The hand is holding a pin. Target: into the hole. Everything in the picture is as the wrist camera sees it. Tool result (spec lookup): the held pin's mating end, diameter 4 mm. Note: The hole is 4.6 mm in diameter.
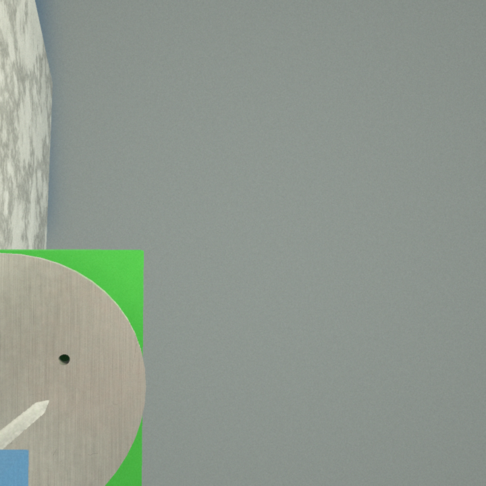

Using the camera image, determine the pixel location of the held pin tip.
[48, 401]

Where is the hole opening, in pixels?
[64, 359]

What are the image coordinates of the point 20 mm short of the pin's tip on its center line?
[12, 430]

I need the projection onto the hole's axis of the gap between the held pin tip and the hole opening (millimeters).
49.2 mm

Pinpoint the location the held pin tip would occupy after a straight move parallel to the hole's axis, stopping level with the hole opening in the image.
[64, 358]

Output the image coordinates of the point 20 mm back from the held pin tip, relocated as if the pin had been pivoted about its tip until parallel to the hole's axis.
[37, 428]

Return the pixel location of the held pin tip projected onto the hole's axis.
[47, 403]

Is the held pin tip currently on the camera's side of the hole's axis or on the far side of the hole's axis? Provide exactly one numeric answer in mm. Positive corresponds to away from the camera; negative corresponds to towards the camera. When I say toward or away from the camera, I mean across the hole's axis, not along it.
-0.6

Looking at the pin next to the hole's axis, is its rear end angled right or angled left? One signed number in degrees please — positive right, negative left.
-16.7

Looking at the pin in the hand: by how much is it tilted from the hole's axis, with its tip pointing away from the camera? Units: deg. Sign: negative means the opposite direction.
-6.2

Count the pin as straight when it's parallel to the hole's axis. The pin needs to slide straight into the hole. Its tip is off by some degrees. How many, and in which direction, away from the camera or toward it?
6.2 degrees, toward the camera.
